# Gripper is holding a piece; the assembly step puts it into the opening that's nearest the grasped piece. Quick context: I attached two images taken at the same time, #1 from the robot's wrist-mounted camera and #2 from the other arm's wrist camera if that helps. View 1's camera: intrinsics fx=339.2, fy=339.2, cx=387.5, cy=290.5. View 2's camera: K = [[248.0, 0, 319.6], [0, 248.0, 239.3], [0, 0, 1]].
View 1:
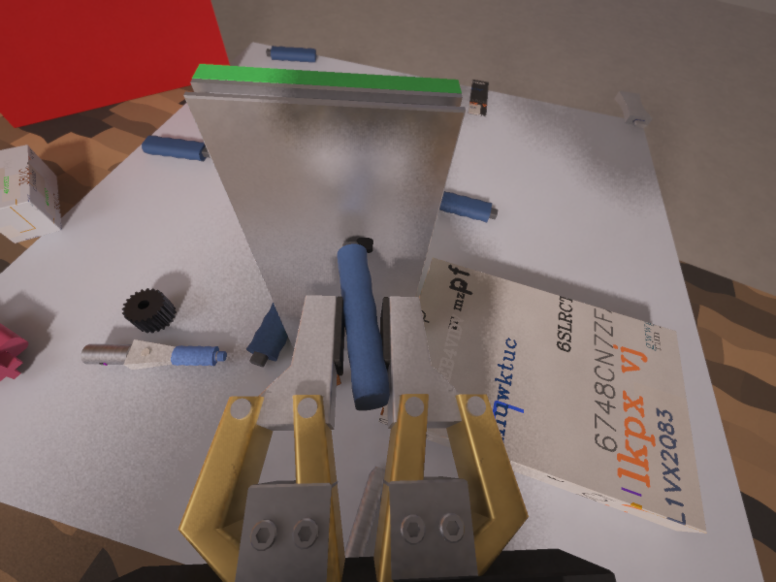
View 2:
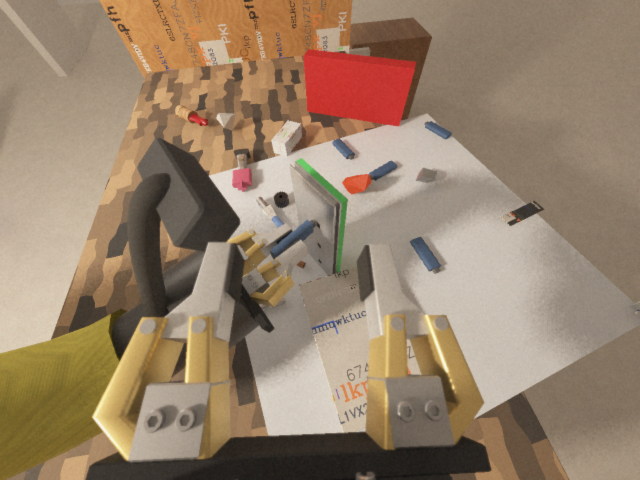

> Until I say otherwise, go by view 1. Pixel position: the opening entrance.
[364, 245]

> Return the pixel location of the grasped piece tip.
[350, 248]

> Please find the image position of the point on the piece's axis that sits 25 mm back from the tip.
[359, 312]

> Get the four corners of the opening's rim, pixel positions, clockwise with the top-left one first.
[356, 237], [373, 237], [372, 253], [356, 252]

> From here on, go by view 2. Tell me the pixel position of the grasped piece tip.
[313, 222]

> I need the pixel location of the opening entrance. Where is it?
[318, 225]

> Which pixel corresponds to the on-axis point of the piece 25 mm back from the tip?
[295, 238]

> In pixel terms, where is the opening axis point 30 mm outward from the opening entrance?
[293, 241]

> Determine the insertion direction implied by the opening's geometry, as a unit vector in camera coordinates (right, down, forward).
[0.78, -0.54, 0.31]

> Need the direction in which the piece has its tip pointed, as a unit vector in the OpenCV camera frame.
[0.69, -0.63, 0.36]

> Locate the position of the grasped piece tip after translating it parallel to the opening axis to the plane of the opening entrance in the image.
[315, 221]

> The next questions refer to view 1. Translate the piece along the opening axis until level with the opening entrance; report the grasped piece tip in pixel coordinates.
[350, 244]

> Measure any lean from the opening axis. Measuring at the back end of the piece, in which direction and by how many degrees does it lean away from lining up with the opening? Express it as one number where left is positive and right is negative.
-8°

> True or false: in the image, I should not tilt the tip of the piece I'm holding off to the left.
True

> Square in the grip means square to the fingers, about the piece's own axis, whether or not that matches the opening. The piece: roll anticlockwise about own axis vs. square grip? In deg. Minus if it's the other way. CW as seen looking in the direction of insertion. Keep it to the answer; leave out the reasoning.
0

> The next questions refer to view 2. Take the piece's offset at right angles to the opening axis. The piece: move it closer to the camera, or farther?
Closer

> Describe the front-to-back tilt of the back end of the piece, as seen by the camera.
Leaning toward the camera

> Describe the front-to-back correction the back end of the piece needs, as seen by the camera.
Leaning away from the camera

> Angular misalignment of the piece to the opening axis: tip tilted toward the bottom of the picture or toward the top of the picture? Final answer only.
up

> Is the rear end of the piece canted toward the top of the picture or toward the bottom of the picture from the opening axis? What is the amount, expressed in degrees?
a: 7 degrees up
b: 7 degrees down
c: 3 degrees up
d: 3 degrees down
b
